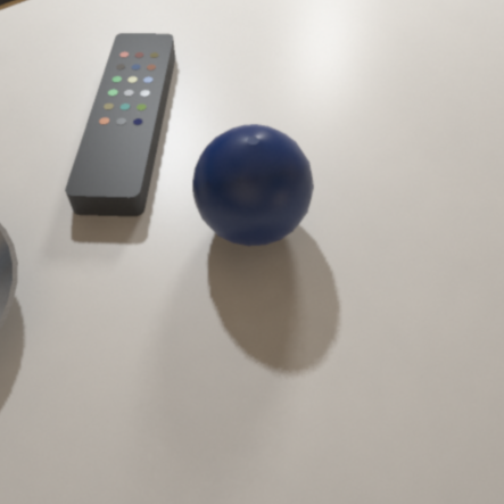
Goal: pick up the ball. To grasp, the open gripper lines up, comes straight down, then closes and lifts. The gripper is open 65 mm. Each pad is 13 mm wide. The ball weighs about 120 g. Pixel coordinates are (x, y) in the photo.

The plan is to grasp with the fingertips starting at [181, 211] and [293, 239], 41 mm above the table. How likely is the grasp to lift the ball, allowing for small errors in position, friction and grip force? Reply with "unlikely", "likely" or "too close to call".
unlikely
